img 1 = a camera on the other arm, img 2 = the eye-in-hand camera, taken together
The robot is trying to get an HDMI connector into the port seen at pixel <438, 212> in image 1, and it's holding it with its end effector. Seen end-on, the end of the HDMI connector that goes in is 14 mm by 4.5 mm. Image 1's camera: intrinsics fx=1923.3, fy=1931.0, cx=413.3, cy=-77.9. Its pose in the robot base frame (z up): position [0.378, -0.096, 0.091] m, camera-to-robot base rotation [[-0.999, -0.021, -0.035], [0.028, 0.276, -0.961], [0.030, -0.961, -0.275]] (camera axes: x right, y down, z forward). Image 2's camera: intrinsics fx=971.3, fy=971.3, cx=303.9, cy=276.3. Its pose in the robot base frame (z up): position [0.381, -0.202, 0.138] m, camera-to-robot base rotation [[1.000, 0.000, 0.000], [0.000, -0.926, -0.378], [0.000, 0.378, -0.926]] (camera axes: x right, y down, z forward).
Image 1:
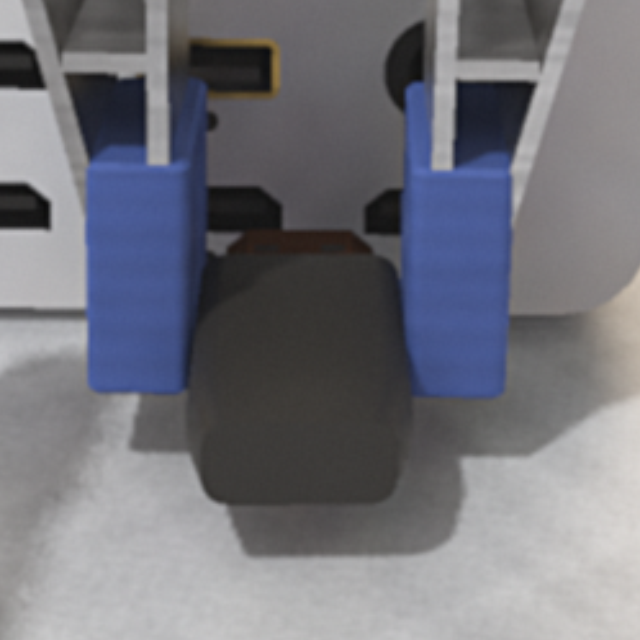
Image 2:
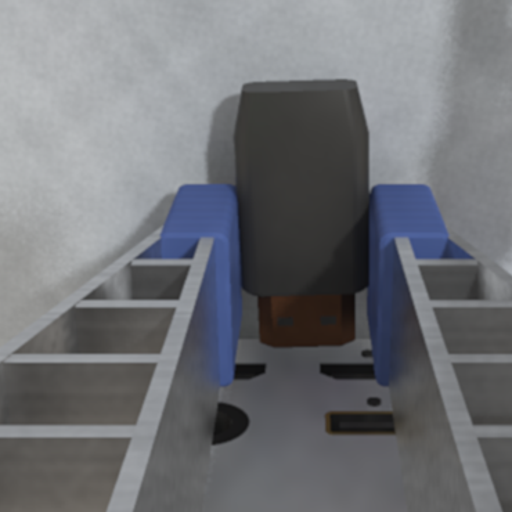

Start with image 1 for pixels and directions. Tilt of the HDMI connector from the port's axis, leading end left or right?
Left

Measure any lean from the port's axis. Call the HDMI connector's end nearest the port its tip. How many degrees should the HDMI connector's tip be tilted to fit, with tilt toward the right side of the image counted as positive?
1.7°

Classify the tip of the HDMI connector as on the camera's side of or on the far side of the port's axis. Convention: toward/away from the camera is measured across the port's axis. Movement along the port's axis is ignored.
Far side

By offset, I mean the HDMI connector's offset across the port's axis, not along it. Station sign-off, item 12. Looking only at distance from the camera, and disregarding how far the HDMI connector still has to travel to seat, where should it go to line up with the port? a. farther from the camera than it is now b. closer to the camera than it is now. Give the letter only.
b

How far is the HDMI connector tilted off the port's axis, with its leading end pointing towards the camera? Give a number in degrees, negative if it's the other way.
0.0
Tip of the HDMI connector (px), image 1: (299, 250)
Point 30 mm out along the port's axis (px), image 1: (452, 366)
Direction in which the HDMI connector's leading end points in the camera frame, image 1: [-0.06, -0.28, 0.96]
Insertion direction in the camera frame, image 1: [-0.03, -0.28, 0.96]
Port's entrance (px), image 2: (215, 371)
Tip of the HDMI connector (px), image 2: (307, 341)
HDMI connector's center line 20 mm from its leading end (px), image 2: (303, 210)
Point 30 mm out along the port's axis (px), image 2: (208, 171)
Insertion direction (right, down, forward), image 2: [0.00, 0.93, 0.38]
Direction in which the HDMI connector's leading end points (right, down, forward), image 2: [0.03, 0.92, 0.38]
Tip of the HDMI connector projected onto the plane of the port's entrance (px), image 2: (307, 363)
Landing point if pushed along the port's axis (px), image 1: (300, 233)
